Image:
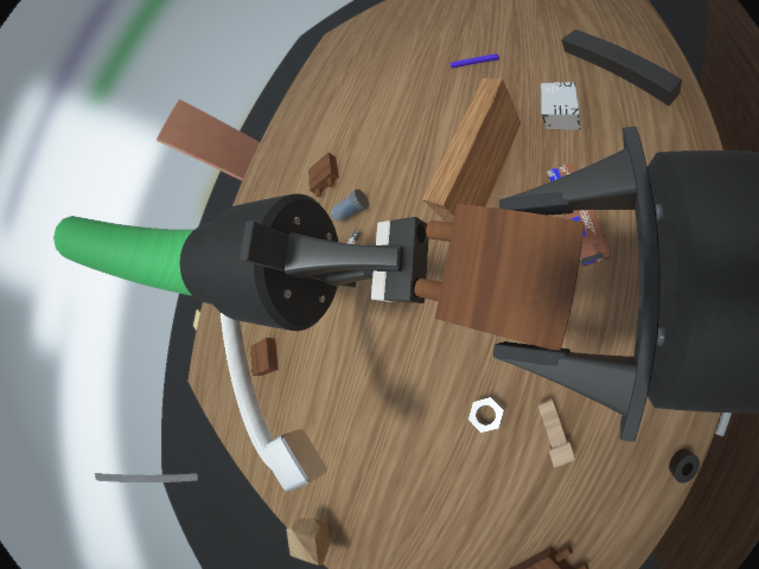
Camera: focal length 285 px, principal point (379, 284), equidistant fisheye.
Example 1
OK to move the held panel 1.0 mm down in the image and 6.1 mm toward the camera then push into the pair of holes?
No. That move goes the wrong way. Swing the held panel's back end 12° up in the image and 5° toward the camera, pivoting on its tip. Roll it 4° clockwise, as seen from its back end. Shift the held panel 1.0 mm down in the image and 6.1 mm away from the camera. Then push it straight in.

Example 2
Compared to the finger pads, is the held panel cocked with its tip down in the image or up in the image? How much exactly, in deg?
up, 9°

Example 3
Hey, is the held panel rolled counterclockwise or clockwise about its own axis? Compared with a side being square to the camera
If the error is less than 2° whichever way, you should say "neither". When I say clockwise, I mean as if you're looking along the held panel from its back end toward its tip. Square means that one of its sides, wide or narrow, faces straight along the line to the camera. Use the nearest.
clockwise

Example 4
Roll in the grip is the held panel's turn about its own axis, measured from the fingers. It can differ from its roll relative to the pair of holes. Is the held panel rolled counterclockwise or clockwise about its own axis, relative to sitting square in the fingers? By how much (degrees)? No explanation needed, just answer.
counterclockwise, 1°
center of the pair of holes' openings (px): (420, 260)
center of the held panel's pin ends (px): (424, 258)
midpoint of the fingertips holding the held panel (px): (504, 277)
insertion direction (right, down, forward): [-0.78, 0.00, 0.63]
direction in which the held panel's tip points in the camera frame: [-0.82, -0.20, 0.53]
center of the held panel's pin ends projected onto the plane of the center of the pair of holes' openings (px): (413, 258)
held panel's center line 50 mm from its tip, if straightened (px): (536, 253)
